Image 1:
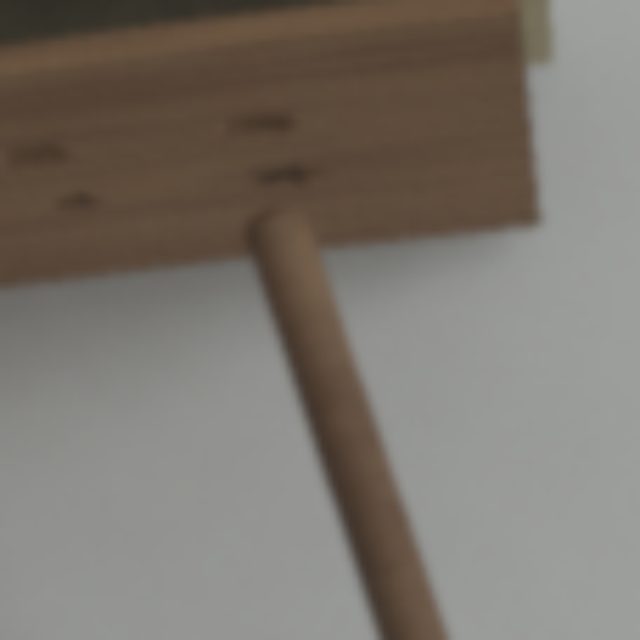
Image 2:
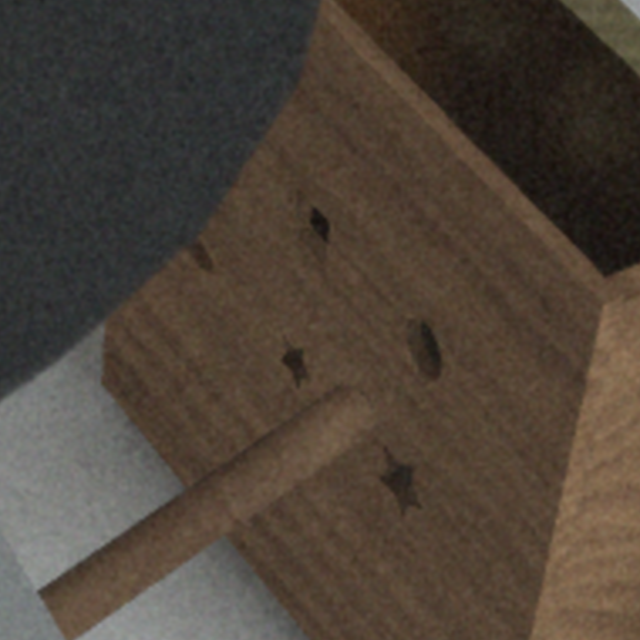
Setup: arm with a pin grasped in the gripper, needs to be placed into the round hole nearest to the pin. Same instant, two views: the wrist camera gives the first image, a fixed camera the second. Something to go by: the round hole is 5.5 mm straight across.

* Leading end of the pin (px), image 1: (271, 214)
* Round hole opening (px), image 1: (258, 126)
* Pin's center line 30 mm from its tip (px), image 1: (399, 595)
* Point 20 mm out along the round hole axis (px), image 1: (281, 395)
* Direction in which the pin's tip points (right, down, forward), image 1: [-0.32, -0.95, 0.02]
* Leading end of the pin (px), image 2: (359, 405)
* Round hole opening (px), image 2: (421, 348)
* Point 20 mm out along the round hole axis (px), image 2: (221, 430)
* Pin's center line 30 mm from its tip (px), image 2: (106, 580)
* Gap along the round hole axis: 5.8 mm
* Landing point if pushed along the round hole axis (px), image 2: (415, 381)
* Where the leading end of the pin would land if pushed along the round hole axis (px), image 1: (264, 139)
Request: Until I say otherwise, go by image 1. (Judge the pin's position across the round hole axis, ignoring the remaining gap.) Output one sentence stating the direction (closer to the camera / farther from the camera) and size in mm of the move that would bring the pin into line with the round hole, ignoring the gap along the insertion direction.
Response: Move it 4.1 mm closer to the camera.
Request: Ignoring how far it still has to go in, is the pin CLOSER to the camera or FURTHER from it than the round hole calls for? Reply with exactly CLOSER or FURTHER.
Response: FURTHER
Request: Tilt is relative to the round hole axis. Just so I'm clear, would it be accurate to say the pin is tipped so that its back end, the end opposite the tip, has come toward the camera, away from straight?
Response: Yes
